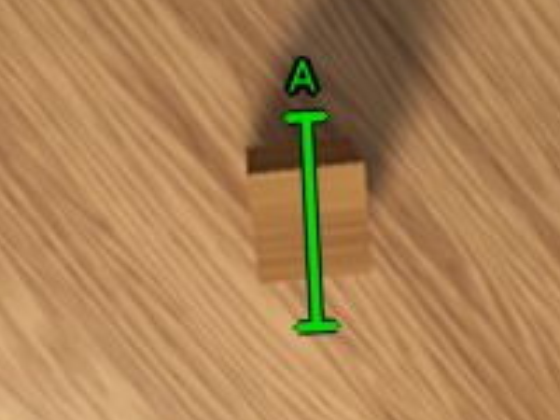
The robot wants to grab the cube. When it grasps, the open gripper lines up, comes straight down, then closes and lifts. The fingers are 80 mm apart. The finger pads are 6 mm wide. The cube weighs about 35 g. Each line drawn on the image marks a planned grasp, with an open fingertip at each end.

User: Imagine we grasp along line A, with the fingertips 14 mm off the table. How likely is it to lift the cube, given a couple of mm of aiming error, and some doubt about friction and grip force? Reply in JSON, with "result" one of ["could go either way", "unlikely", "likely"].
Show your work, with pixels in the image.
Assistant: Open fingertips: (306, 117) and (316, 326)
Way in: clear.
The fingers overlap it by 25 mm from their tips.
Width at the pads: 38 mm
Once gripped, the pads press on it head-on.
Weight: about 35 g
Center of mass: (306, 207), 2 mm horizontally from the middle of where it's gripped
The pads can hold that.
Answer: {"result": "likely"}
